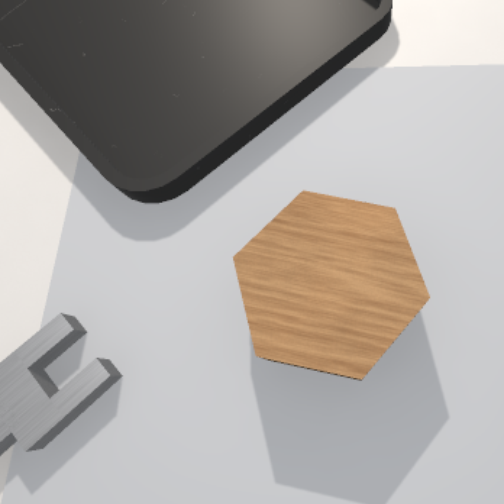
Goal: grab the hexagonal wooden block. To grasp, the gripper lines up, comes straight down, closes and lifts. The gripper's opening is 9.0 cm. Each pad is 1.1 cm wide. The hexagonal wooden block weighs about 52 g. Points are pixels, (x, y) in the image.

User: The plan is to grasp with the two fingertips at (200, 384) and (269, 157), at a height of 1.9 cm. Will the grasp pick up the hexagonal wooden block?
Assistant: No.
